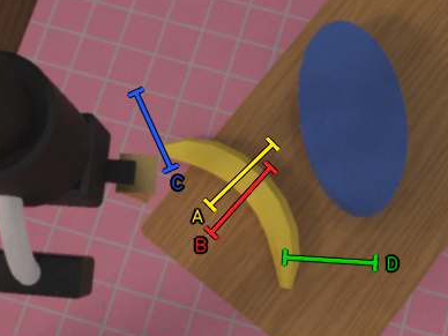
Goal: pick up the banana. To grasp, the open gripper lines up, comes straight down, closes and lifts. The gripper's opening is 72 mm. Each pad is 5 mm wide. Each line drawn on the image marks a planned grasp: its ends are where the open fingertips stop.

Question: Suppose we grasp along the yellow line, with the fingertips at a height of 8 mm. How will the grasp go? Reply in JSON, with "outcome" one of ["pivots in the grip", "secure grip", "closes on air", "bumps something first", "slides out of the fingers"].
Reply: {"outcome": "secure grip"}
